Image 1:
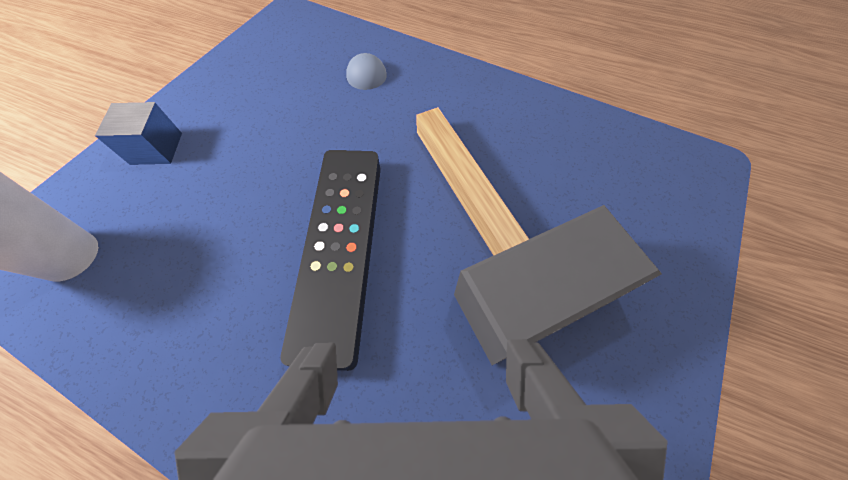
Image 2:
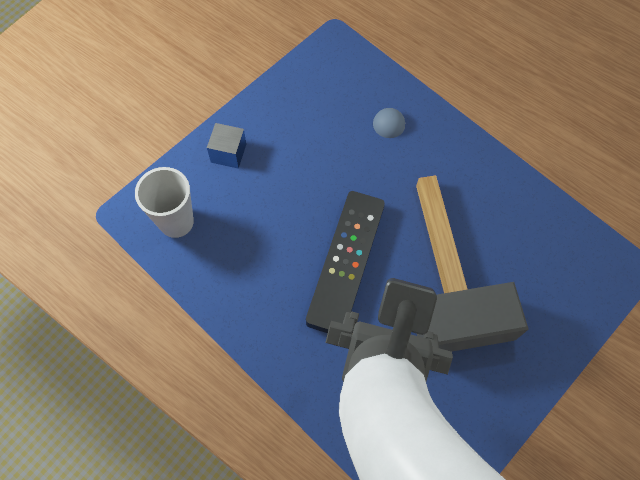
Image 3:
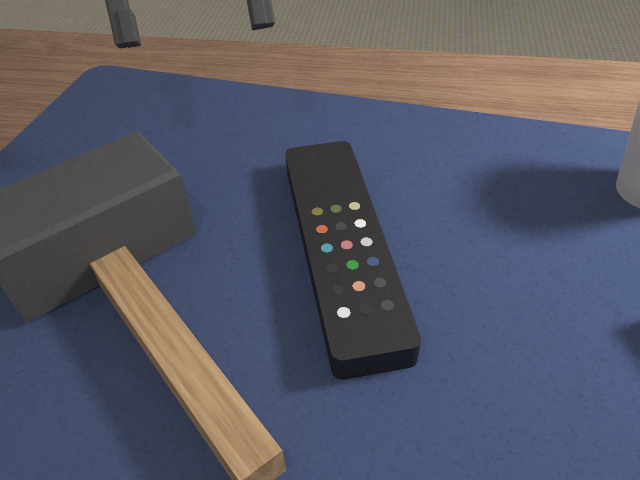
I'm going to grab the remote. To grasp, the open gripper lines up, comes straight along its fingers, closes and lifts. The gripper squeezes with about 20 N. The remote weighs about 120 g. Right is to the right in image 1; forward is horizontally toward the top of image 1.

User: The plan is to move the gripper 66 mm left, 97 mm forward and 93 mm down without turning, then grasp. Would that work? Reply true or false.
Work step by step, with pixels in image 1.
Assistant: Open fingertips: (292, 245) and (379, 243)
Their height above the table: 13 mm
Way in: clear.
The fingers overlap it by 13 mm from their tips.
Width at the pads: 47 mm
Once gripped, the pads press on it head-on.
Weight: about 120 g
Center of mass: (339, 247)
The pads can hold that.
Answer: true

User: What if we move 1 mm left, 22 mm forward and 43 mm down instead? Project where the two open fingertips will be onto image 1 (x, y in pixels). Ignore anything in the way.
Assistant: (358, 329) and (481, 327)

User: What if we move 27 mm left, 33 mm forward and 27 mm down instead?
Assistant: (303, 302) and (435, 300)
